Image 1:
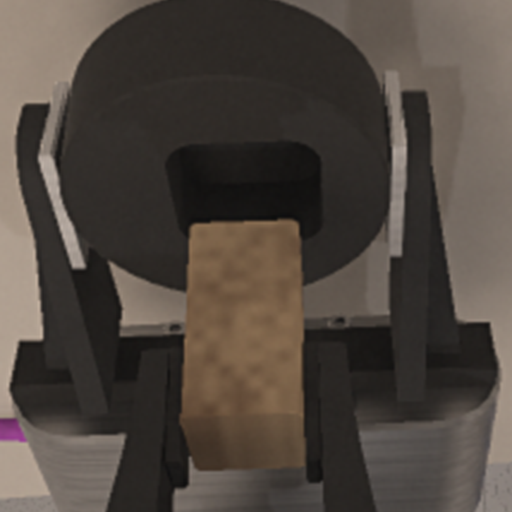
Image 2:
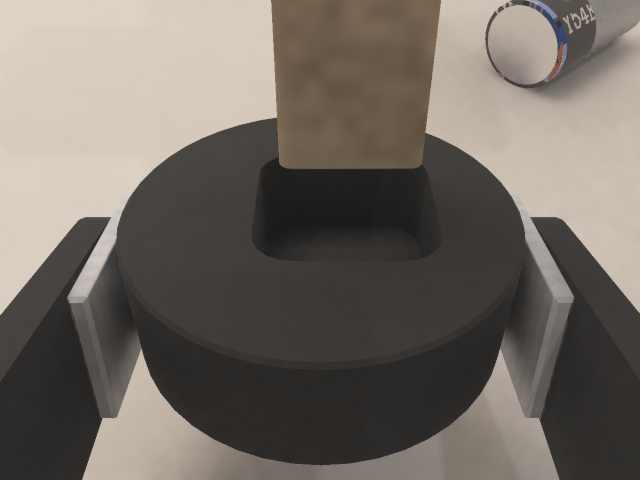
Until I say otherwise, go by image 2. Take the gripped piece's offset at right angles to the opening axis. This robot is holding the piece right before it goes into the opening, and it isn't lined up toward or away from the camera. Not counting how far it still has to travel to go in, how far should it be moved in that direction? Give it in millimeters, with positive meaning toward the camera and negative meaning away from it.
-1 mm

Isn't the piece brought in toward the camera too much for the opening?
Yes
